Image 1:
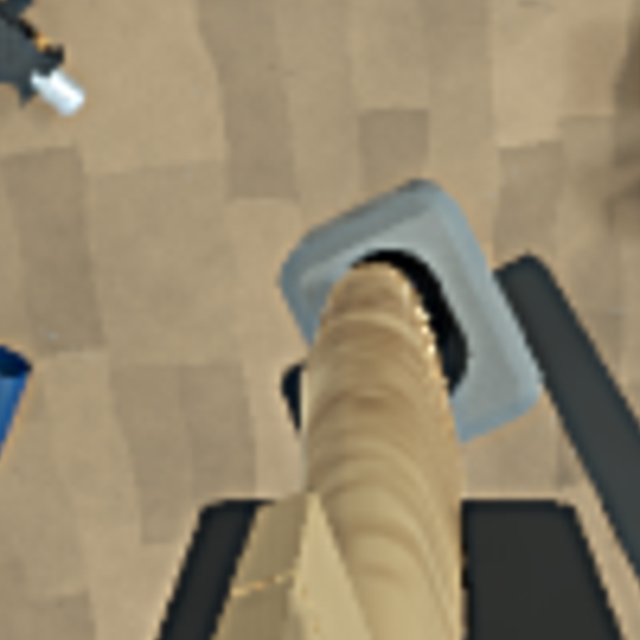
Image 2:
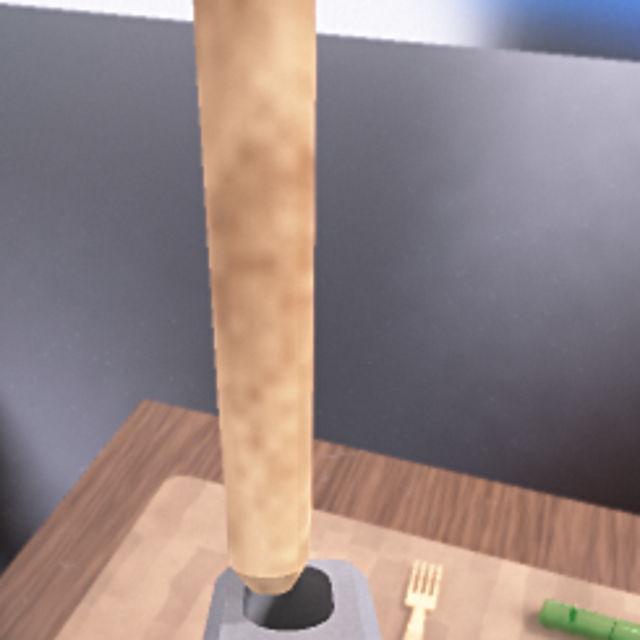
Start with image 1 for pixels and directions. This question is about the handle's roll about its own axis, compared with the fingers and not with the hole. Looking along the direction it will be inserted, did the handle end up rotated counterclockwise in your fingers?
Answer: Yes

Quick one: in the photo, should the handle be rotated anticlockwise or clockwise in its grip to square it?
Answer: It should be rotated clockwise in its grip.

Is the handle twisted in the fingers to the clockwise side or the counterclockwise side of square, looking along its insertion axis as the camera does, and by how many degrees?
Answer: the counterclockwise side, 20 degrees

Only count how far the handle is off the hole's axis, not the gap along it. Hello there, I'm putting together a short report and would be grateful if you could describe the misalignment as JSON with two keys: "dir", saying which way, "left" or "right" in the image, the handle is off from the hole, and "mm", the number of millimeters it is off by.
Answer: {"dir": "left", "mm": 2}

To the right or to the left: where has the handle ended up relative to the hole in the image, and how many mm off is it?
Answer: To the left, 2 mm

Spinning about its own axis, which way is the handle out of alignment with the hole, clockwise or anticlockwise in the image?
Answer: It's out clockwise.

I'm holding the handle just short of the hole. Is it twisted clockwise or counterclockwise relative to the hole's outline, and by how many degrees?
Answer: Clockwise, 6 degrees.

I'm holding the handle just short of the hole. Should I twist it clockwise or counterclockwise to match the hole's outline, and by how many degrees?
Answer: Counterclockwise, 6 degrees.
